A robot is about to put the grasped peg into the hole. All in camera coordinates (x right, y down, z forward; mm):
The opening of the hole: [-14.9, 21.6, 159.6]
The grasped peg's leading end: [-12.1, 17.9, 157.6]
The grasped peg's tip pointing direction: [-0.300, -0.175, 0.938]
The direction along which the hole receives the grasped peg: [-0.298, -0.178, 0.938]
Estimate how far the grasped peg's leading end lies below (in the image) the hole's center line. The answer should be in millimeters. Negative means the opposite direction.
-3.9
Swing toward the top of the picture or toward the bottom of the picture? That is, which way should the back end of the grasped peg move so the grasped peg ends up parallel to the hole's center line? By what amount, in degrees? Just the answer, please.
0°
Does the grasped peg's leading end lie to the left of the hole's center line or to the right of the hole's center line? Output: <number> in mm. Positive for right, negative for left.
2.3
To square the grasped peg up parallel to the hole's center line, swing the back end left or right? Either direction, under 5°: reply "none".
none
